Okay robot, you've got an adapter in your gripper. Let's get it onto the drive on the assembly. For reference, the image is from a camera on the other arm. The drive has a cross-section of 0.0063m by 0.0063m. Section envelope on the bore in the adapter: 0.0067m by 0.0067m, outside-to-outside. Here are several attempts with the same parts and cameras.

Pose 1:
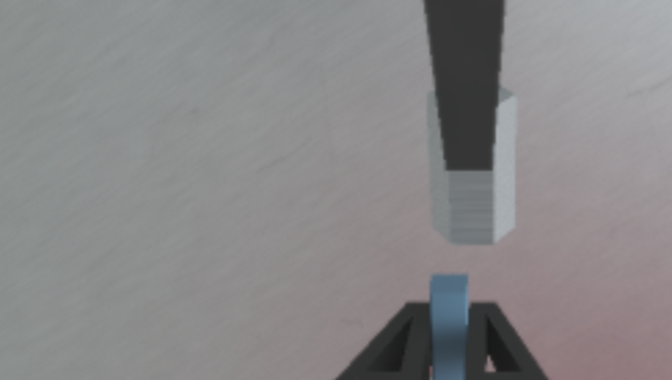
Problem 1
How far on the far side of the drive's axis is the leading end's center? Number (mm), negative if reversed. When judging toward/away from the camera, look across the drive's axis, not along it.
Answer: 0.4
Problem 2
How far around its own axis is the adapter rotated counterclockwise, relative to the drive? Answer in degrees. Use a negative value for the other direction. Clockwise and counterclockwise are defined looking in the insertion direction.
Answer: 0
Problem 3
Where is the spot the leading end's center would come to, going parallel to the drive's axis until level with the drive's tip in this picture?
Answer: (473, 281)
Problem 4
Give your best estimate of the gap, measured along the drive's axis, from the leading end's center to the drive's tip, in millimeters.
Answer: 10.1 mm

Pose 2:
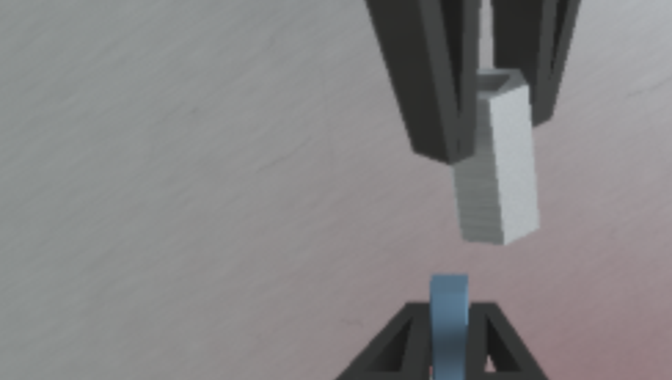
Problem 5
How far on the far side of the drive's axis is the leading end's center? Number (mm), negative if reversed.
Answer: -7.5
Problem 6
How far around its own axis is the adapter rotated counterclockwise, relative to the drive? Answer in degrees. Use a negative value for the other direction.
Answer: -21
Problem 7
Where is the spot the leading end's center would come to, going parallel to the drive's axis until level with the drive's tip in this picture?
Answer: (497, 306)
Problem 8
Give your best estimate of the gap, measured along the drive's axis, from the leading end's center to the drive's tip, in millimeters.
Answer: 14.7 mm

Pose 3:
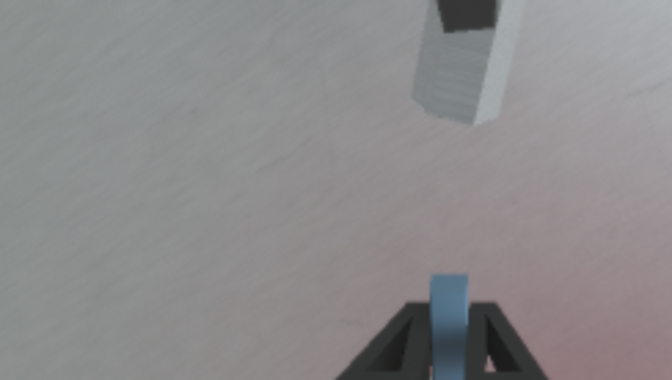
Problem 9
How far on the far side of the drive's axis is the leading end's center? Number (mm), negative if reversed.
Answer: 0.6
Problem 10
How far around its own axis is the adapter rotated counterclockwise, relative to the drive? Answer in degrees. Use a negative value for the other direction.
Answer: -2
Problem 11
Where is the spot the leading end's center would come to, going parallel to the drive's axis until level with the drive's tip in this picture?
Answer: (458, 281)
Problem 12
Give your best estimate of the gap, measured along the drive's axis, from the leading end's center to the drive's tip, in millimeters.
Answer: 30.5 mm

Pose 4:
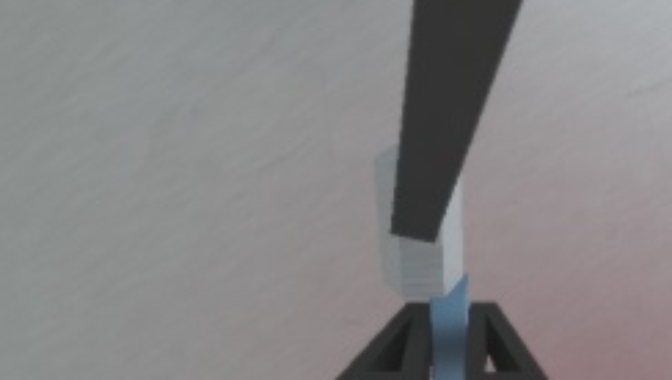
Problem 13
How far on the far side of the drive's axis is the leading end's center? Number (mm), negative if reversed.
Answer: 0.8
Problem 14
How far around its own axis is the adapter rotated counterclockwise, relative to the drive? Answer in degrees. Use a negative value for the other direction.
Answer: 5
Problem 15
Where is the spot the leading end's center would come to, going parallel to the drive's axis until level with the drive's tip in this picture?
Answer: (423, 282)
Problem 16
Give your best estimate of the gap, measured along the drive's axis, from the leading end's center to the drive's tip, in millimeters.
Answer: 0.3 mm

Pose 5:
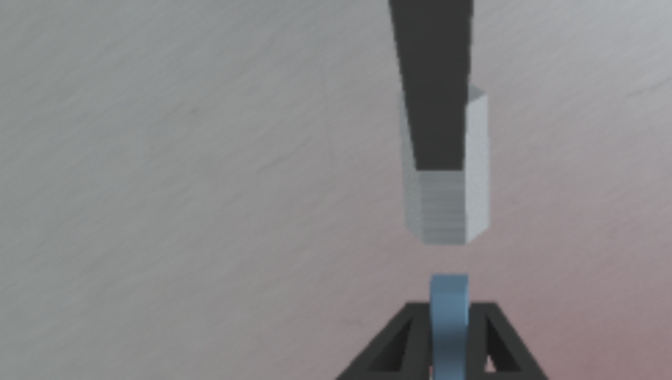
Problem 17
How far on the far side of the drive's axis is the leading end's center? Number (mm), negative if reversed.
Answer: 0.0
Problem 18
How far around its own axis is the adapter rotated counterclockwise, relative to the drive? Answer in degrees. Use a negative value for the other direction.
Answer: 0
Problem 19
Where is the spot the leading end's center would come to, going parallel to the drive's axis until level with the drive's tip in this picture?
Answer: (448, 283)
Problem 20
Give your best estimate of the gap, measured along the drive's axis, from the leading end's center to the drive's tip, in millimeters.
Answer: 10.4 mm

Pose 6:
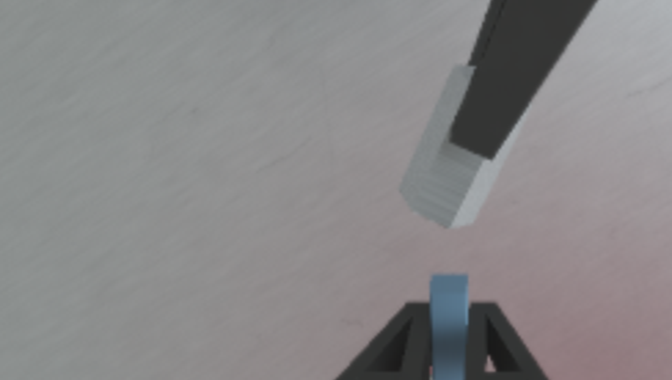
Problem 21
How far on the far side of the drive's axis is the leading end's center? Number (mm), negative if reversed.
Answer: 3.1
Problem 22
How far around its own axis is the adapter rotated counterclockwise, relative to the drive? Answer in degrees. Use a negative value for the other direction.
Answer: -5
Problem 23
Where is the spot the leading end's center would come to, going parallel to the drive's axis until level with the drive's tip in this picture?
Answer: (437, 274)
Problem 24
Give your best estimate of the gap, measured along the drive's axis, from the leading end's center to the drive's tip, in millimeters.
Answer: 12.8 mm

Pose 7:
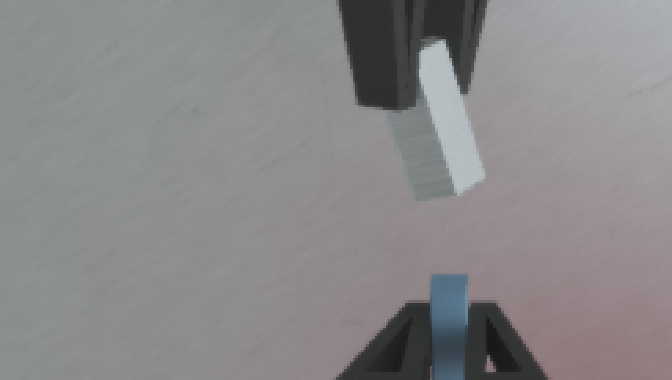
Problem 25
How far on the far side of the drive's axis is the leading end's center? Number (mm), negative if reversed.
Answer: 3.6
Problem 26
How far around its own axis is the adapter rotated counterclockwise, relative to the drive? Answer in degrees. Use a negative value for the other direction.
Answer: -12
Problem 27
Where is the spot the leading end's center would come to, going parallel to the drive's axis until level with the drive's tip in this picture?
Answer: (449, 272)
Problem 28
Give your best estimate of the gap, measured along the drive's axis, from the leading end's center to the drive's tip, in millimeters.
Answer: 16.4 mm
